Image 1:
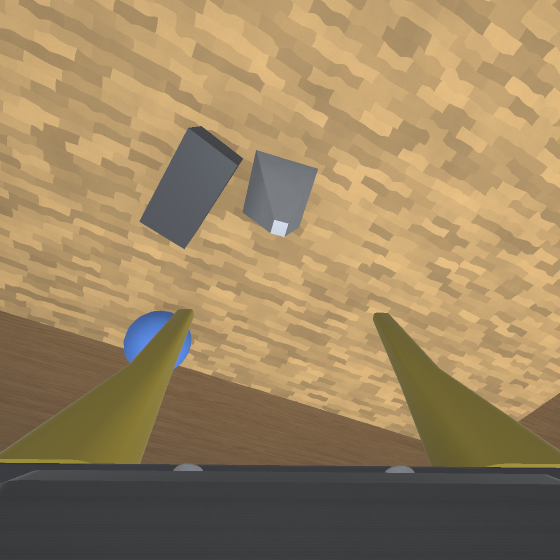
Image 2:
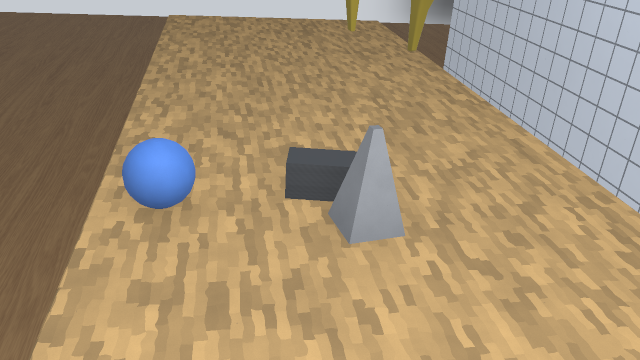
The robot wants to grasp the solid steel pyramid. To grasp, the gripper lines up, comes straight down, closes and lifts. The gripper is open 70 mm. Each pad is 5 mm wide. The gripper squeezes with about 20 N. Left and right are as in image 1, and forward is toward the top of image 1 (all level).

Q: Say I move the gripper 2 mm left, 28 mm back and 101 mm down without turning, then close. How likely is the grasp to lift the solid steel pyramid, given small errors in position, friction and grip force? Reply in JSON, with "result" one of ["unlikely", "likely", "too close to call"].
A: {"result": "unlikely"}
